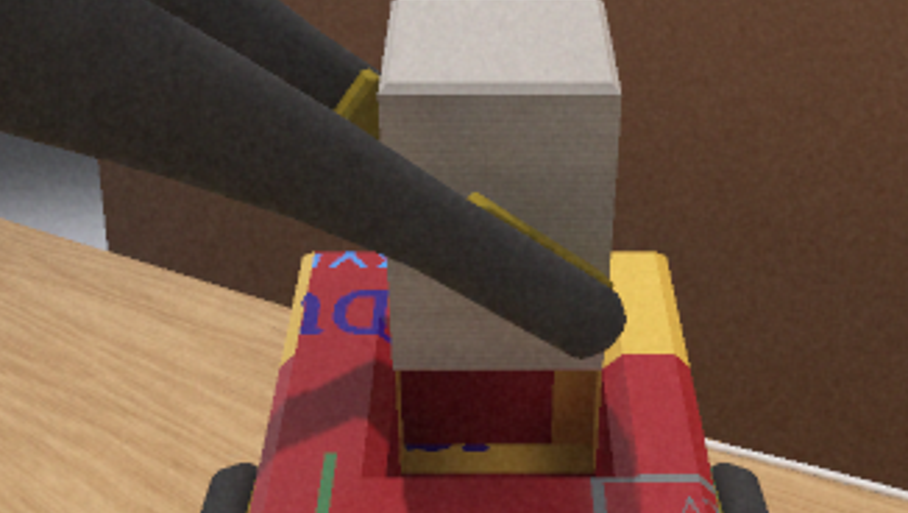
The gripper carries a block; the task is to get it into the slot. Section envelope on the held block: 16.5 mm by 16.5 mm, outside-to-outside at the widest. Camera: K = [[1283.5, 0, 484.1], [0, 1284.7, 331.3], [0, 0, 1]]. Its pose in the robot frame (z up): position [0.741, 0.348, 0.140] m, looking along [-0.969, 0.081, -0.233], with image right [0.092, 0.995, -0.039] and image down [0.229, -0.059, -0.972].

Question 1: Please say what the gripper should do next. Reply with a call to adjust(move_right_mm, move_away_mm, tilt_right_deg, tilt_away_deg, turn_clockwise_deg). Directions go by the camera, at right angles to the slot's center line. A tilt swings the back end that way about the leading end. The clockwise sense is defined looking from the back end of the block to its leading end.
adjust(0.3, 0.0, 0, 0, 0)
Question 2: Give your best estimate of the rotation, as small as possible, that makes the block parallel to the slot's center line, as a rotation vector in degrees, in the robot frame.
[0, 0, 0]
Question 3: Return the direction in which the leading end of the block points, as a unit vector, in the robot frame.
[-0.39, 0.00, -0.92]
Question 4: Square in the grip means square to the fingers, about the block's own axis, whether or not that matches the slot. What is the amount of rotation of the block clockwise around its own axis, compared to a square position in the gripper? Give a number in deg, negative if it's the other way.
23
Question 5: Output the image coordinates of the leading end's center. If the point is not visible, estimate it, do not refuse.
(496, 315)
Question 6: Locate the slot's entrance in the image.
(499, 390)
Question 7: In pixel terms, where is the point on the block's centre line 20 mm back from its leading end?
(498, 96)
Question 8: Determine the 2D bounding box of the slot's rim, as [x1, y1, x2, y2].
[384, 327, 616, 463]
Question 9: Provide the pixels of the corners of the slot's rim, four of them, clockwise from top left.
(397, 327), (599, 327), (616, 463), (384, 463)
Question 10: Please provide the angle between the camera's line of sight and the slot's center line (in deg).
51 degrees
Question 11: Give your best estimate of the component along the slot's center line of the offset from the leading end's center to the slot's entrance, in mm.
8.0 mm
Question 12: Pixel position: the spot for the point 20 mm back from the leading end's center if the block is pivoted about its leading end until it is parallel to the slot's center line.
(498, 96)
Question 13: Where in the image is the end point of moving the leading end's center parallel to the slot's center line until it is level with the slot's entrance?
(496, 390)
